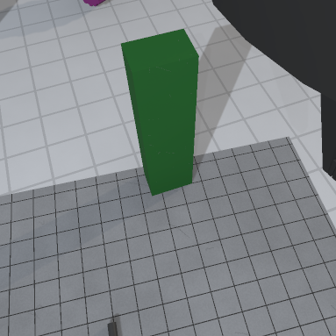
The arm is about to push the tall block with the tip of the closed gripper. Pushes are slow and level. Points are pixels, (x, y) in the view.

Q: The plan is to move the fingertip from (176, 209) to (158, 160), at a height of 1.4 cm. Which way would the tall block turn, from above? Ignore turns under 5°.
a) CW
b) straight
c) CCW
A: a
